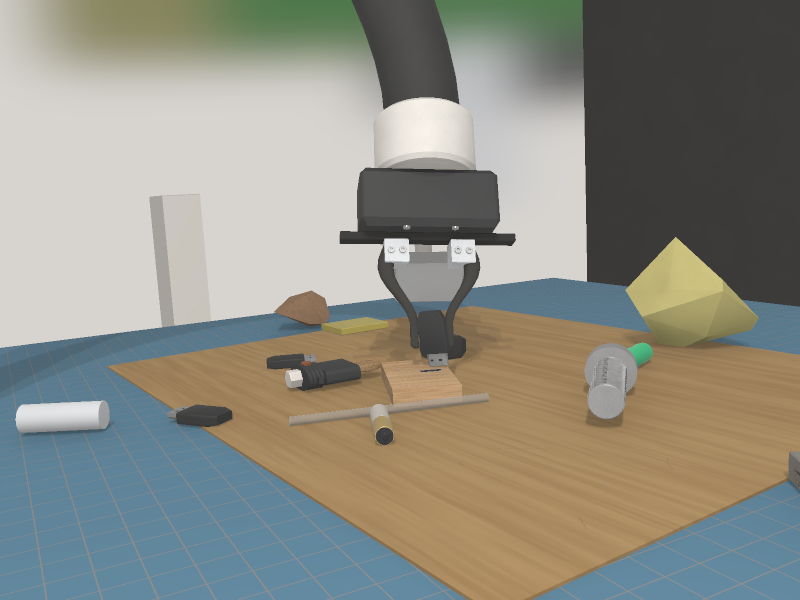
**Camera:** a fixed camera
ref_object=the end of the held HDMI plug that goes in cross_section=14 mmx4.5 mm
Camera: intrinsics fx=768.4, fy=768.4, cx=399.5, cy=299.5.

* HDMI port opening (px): (430,370)
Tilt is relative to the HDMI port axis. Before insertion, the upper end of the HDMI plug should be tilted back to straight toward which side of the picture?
Right
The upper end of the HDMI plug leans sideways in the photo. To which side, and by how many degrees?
Left, 6°
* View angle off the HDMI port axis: 76°
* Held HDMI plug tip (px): (438,365)
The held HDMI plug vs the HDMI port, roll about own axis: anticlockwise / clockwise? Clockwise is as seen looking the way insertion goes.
Clockwise
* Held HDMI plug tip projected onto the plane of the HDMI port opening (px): (438,366)
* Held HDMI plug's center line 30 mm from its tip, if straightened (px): (436,322)
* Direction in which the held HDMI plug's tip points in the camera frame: [0.16, 0.98, 0.15]
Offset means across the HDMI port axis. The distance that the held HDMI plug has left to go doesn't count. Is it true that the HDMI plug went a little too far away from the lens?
Yes
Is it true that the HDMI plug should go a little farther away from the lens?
No
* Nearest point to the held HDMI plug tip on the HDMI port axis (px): (430,369)
